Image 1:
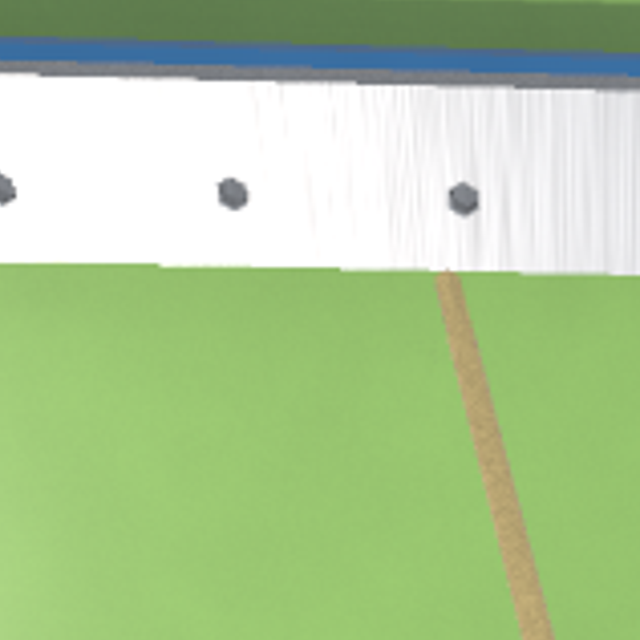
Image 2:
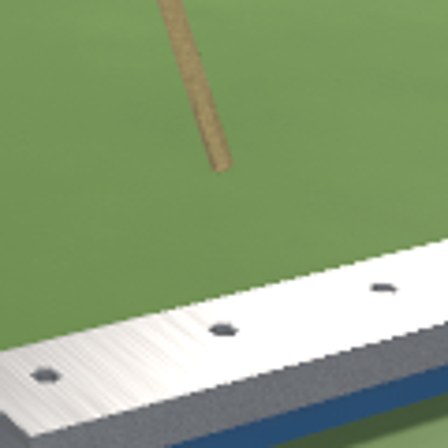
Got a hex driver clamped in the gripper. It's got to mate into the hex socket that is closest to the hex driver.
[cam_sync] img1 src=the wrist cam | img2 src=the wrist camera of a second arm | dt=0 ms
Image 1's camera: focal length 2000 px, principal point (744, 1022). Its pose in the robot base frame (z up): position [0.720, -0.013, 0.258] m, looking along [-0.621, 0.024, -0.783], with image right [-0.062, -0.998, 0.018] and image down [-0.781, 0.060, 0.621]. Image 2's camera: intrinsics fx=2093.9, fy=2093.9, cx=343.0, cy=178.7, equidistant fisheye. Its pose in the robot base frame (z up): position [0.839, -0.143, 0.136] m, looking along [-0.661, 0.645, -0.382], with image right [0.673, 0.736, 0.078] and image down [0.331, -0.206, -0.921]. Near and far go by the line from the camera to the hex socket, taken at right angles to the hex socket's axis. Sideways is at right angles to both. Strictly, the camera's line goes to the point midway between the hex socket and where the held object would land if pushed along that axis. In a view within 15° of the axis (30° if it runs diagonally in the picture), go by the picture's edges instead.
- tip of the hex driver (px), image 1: (446, 280)
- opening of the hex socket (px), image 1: (463, 199)
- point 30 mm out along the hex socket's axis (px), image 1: (438, 283)
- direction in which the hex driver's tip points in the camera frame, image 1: [-0.24, -0.81, 0.54]
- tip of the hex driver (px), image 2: (223, 168)
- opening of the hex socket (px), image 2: (223, 329)
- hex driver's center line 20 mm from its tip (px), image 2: (177, 24)
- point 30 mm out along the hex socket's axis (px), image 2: (236, 120)
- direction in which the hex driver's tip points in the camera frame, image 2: [0.28, 0.92, 0.28]
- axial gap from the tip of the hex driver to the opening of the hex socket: 22.4 mm
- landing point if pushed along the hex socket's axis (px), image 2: (214, 323)
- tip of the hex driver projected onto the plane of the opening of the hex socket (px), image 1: (465, 218)

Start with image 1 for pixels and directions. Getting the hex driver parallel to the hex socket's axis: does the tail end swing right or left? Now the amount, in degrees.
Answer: left, 18.2°

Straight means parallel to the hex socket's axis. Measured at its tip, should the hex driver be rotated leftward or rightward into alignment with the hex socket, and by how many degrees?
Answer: Rightward, 18.2°

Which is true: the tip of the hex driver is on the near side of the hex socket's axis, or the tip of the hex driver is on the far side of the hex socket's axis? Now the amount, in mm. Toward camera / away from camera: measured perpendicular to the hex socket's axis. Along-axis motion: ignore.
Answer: far side, 2.0 mm

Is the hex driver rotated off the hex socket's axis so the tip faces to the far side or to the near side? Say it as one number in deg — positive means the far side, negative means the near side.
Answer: -11.7

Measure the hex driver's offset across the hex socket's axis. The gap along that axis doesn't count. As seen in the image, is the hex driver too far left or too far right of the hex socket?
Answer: Too far right

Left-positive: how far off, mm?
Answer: -0.8 mm

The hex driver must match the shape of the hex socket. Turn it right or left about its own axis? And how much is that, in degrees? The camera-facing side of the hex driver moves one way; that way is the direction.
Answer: Can't tell exactly from this view: probably between 11.0° left and 26.0° right. I'd look again from closer, or from another side.

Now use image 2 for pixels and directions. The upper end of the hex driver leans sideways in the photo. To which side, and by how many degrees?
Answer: Left, 20.6°
